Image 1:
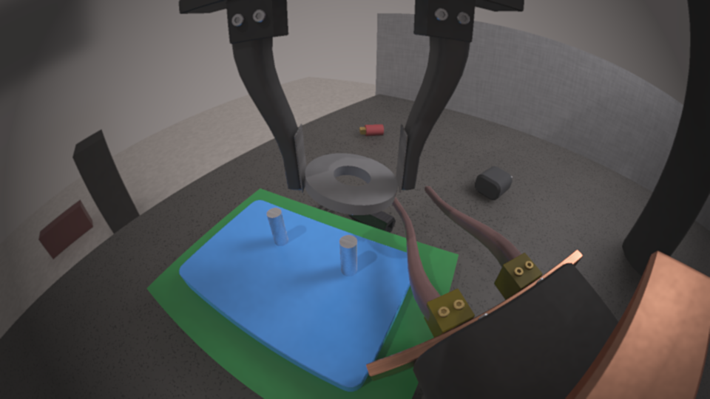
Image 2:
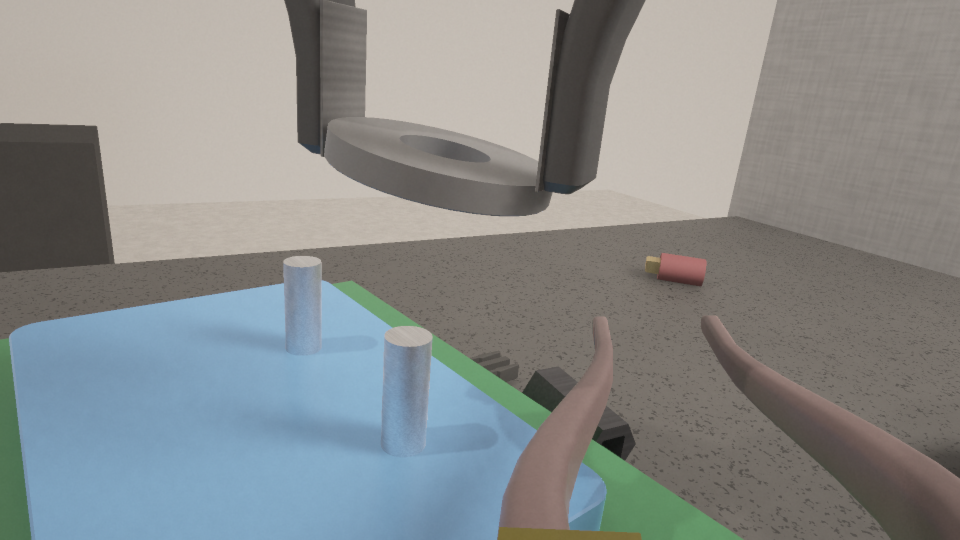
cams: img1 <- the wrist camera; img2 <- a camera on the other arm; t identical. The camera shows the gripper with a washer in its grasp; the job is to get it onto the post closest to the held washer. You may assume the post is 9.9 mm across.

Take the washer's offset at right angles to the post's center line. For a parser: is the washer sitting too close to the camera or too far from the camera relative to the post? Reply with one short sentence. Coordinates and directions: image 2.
It is too far from the camera.
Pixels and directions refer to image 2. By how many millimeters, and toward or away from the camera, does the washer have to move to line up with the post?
5 mm toward the camera.
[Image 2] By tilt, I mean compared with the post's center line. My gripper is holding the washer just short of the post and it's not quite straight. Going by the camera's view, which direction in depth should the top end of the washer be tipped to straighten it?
Away from the camera
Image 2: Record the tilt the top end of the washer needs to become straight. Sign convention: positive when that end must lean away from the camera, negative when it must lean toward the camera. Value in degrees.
4°
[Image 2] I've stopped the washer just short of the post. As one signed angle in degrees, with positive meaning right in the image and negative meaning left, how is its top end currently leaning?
8°
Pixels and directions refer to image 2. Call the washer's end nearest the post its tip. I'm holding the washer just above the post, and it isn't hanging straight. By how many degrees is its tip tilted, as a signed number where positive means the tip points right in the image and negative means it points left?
-8°
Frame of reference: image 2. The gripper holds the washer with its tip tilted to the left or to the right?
The tip is tilted to the left.
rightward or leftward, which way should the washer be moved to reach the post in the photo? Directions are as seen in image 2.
leftward
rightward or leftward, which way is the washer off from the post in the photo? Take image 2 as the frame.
rightward
